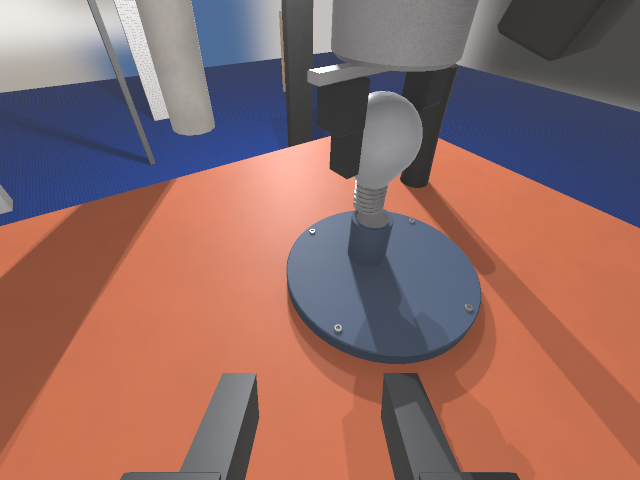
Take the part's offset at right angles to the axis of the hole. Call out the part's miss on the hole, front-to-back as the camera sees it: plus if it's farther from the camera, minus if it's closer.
+10.1 mm

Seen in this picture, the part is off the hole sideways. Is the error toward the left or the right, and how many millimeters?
Toward the left, 5.2 mm
